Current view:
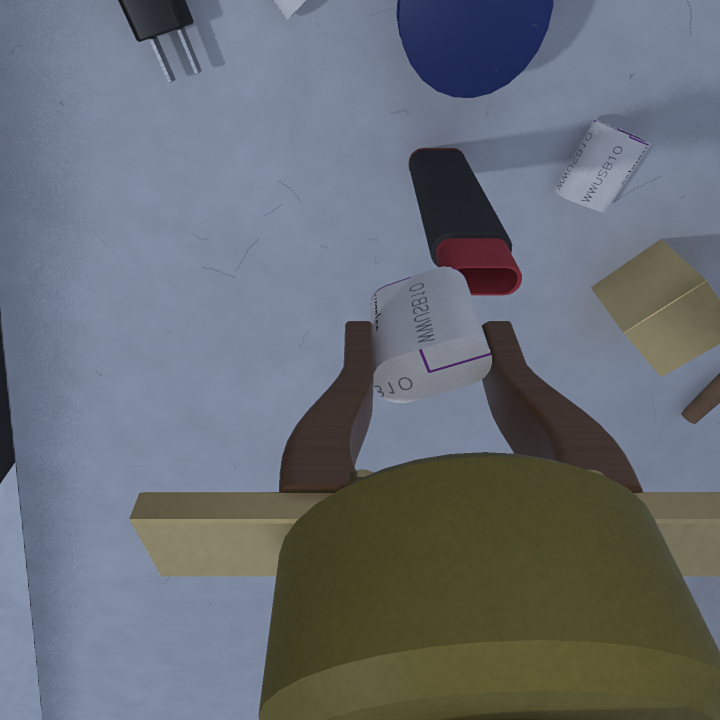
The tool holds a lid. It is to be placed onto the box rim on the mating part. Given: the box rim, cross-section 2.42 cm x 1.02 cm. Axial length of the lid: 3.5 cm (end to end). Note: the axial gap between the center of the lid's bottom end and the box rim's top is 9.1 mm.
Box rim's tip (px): (483,281)
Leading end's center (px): (418,297)
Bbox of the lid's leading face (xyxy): [370, 266, 467, 326]
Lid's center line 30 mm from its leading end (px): (429,359)
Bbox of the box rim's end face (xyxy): [444, 266, 522, 295]
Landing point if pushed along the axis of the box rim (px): (415,282)
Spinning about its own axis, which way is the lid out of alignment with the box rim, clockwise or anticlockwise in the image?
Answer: It's out anticlockwise.
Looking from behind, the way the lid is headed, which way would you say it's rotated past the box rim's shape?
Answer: Counterclockwise.
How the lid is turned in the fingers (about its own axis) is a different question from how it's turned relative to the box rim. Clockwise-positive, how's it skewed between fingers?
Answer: -22°
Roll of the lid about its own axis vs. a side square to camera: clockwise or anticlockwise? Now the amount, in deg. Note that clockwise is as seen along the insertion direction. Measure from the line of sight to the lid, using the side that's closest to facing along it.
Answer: Anticlockwise, 9°
